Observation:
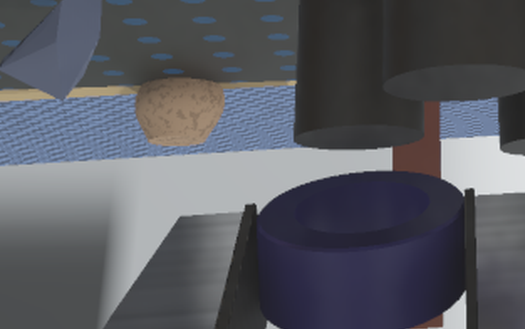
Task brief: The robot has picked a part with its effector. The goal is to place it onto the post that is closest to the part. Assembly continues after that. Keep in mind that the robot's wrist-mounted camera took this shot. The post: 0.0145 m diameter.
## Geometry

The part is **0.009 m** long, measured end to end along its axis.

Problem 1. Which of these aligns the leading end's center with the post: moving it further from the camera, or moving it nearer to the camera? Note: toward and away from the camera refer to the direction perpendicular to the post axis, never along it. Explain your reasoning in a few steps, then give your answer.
Leading end at [362, 205], post at [359, 138]
Gap along the axis ≈ 6.8 mm
Pushed straight on, it lands at [363, 145]
Its miss has a component of 6.9 px further from the camera
Scale that way ≈ 1.66 px/mm
Offset = 6.9 / 1.66 = 4.2 mm
Final answer: Nearer
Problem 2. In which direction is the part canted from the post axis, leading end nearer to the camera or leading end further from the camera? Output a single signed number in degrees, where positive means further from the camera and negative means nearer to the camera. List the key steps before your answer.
If it were straight, the part would be seen about 83° from end-on
It's seen about 111° from end-on
Its tail end leans 111 - 83 = 28° further from the camera, so its leading end points nearer to the camera
Final answer: -28
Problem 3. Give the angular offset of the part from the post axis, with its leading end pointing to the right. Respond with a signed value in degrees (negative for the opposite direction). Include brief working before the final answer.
Leading end at [362, 205]
10 mm back along its center line: [365, 291]
If it were straight, that would be at [361, 301]
The difference has a component of 4.3 px to the right
At about 9.14 px/mm, that's 4.3 / 9.14 = 0.5 mm
Its tail end leans asin(0.5 / 10) = 3° that way, so its leading end points to the left
Final answer: -3
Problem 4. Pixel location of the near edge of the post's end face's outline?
[359, 125]
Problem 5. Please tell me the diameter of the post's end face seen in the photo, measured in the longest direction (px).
131 px
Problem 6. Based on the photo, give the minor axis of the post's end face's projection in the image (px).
25 px
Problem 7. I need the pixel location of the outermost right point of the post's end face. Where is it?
[424, 136]
